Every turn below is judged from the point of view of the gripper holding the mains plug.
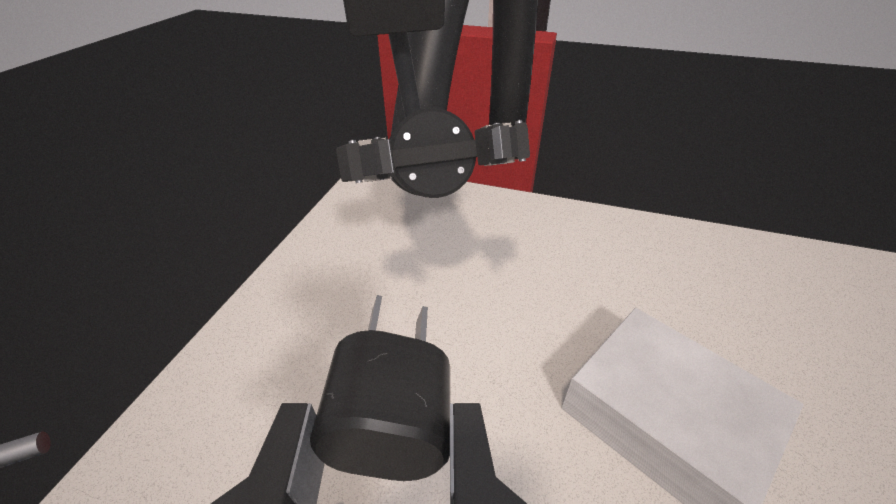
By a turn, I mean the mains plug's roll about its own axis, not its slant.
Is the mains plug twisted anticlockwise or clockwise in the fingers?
Clockwise
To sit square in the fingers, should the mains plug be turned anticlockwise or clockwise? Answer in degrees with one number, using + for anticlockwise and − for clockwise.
18.4
